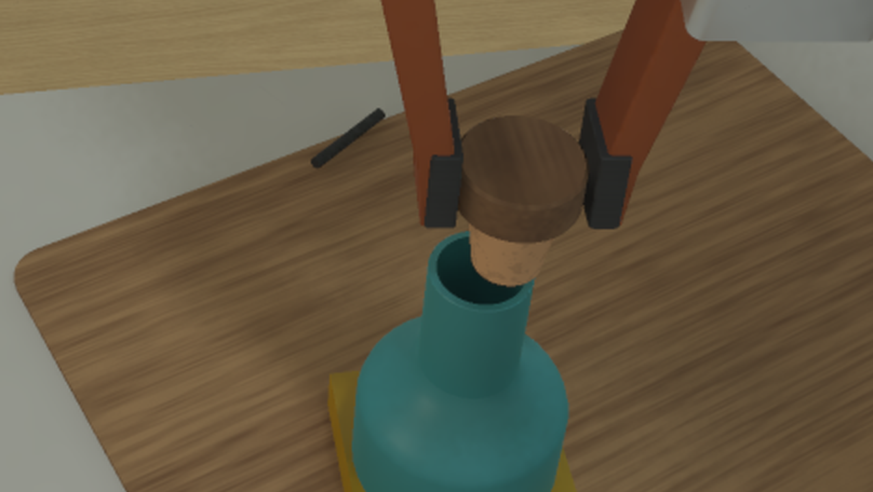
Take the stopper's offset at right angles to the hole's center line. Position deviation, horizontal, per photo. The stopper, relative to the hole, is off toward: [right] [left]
Right
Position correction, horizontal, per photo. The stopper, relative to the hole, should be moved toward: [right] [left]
Left
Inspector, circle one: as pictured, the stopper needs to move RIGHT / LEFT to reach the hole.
Left
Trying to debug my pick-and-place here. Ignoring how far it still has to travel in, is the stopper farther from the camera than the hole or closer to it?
Closer
